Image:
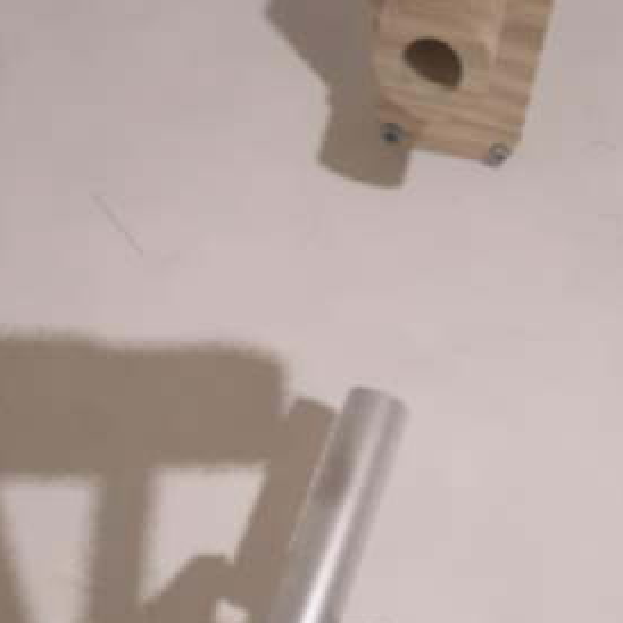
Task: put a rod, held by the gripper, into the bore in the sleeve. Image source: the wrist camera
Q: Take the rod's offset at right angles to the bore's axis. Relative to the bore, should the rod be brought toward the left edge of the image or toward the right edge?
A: It should be brought toward the left edge.

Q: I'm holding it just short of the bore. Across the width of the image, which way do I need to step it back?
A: To the left.

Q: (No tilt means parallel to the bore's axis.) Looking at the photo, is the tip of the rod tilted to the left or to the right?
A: To the right.

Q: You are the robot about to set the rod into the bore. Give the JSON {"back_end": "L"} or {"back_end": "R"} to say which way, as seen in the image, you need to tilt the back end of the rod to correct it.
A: {"back_end": "R"}

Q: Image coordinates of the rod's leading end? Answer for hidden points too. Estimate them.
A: [379, 402]

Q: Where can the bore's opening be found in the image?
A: [431, 68]

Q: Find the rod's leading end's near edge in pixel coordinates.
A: [382, 391]

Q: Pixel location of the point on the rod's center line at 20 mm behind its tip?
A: [345, 501]

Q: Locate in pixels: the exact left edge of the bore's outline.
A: [401, 58]

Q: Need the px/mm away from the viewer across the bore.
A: 4.2

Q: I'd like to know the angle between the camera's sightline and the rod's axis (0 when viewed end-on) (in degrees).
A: 70°

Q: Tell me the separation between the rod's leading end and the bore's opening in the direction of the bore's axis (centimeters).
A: 7.96 cm

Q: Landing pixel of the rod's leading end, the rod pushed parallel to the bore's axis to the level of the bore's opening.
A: [454, 74]

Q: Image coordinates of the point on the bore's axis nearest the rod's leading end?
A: [352, 397]
